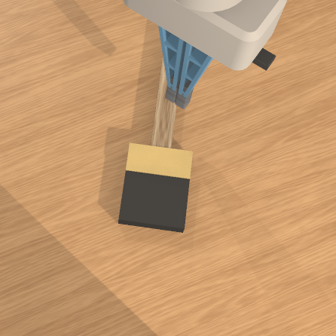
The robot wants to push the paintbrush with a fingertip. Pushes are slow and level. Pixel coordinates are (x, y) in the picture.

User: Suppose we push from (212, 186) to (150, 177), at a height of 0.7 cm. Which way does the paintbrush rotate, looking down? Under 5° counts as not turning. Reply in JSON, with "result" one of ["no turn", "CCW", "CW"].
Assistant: {"result": "CW"}

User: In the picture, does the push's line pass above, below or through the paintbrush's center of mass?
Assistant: Below it

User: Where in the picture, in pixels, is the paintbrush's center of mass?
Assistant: (160, 147)

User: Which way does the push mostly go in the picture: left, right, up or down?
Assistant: left
